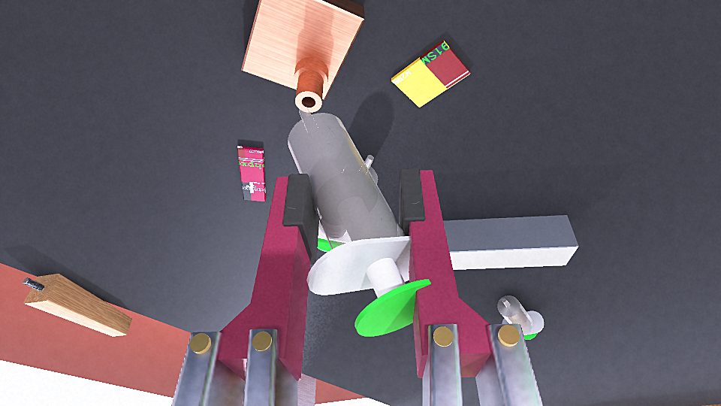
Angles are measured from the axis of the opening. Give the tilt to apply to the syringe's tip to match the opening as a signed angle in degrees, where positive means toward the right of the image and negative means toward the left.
+21°
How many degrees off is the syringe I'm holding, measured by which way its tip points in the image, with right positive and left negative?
-21°
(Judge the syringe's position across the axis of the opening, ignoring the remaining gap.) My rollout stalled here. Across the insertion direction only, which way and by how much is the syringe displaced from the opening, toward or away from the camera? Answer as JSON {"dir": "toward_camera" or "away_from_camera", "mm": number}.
{"dir": "toward_camera", "mm": 7.6}
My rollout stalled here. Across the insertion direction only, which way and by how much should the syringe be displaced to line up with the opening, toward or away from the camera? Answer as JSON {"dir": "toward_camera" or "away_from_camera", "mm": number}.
{"dir": "away_from_camera", "mm": 7.6}
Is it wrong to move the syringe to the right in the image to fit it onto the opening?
No
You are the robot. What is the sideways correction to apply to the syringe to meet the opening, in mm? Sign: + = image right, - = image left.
+1.7 mm
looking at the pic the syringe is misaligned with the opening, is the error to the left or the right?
to the left
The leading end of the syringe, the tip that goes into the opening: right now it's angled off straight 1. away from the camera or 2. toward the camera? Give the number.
1
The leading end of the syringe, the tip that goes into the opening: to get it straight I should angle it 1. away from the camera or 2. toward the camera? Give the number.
2
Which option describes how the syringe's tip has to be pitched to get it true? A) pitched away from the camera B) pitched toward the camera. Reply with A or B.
B
